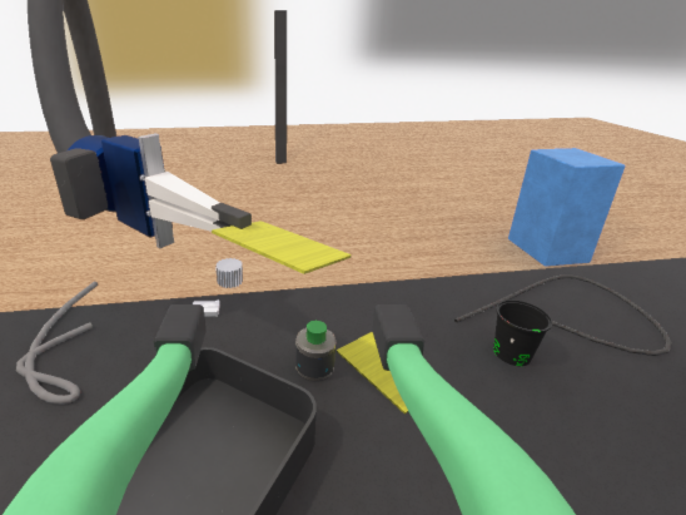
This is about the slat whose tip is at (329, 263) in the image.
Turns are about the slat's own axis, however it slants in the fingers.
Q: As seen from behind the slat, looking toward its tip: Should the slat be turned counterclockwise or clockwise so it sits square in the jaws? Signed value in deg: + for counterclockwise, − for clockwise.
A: -12

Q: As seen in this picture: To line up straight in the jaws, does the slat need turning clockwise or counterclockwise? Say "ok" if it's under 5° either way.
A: Counterclockwise
